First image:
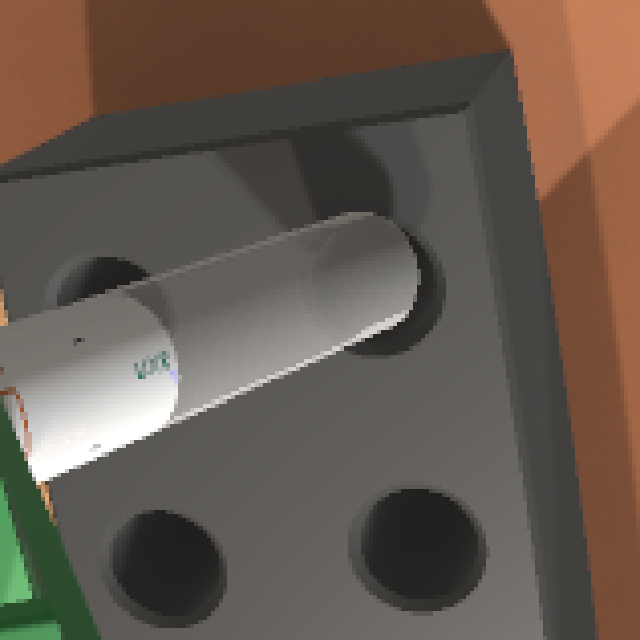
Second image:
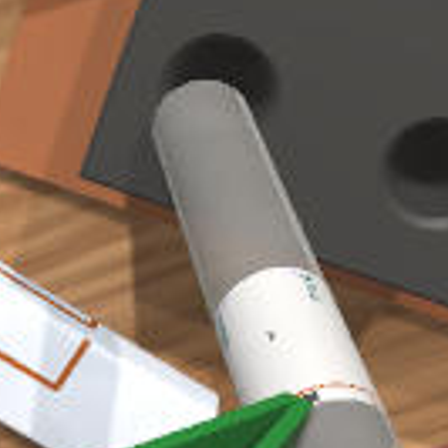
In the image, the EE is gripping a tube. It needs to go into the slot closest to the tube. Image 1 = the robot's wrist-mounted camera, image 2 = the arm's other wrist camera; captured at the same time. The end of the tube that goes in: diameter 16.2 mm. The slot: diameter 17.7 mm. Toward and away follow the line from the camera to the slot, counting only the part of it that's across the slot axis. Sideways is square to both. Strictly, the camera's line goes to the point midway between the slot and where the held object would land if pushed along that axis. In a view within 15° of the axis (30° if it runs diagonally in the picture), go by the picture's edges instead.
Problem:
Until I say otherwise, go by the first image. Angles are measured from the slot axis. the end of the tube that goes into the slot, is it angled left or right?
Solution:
right
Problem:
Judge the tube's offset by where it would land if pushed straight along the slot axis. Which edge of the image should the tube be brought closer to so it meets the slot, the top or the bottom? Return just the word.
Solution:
bottom
